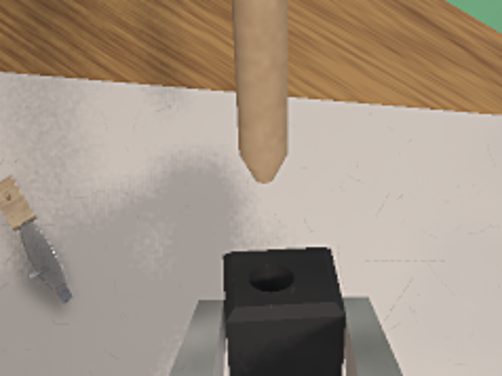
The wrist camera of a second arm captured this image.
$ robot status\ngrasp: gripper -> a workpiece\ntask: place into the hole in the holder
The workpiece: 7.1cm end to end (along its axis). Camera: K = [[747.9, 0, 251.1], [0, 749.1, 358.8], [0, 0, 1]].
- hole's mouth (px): [271, 278]
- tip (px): [264, 178]
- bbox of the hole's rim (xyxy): [248, 264, 294, 292]
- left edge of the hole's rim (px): [248, 278]
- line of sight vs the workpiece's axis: 62°
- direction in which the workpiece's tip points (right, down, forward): [0.03, 0.74, 0.67]
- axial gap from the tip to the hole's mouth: 2.4 cm
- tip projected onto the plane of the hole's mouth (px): [266, 268]
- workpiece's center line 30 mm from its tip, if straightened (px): [260, 39]
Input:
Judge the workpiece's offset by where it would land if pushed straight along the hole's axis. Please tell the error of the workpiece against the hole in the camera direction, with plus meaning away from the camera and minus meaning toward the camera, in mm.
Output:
+4 mm
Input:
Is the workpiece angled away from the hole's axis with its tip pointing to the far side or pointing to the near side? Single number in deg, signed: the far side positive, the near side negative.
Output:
0
